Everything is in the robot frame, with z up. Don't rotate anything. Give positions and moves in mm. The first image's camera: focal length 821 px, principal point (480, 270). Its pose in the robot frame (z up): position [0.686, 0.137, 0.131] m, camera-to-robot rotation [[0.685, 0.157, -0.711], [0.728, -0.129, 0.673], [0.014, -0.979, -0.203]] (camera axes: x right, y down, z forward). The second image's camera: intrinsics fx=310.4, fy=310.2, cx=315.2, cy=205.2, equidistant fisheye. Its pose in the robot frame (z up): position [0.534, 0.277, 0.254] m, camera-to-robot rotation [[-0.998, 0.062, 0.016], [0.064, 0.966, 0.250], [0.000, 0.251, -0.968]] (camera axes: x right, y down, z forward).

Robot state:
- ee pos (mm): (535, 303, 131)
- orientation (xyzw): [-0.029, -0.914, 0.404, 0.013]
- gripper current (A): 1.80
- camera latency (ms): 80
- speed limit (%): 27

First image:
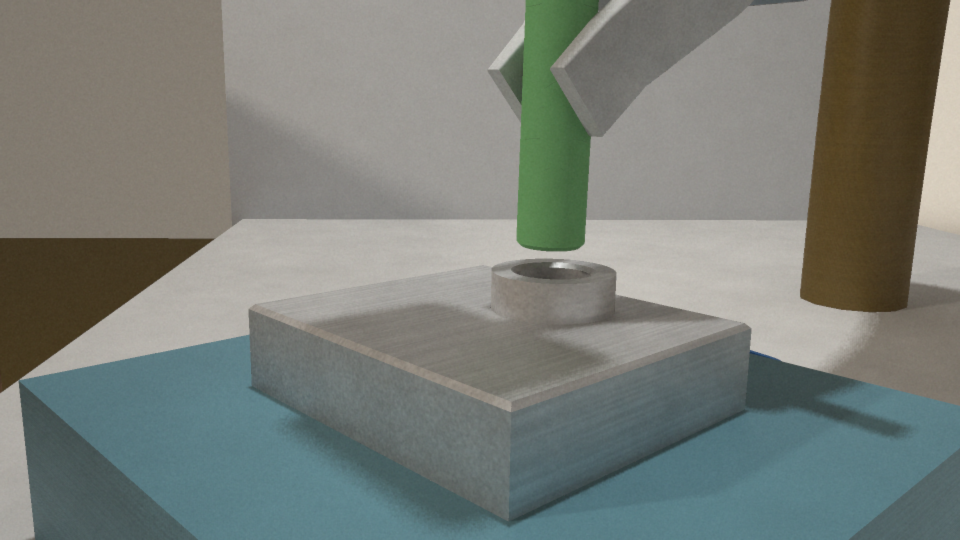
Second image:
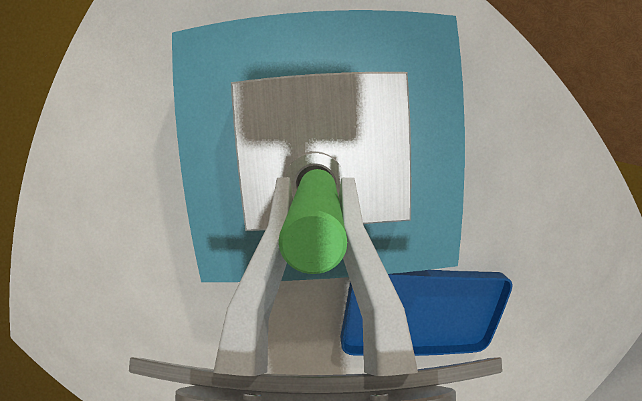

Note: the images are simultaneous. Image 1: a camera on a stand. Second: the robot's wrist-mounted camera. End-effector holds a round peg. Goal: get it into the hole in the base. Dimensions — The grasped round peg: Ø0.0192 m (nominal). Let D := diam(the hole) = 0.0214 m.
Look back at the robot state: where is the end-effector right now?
(535, 303, 131)
